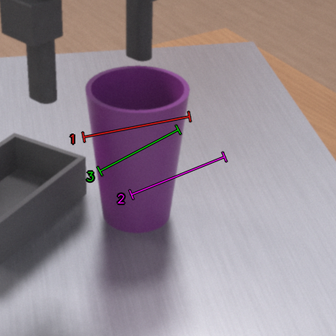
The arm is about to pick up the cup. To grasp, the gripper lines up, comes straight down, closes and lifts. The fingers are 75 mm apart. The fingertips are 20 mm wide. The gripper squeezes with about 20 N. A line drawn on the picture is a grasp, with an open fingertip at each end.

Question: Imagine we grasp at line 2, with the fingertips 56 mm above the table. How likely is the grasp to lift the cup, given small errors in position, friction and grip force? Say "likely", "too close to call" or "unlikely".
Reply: unlikely
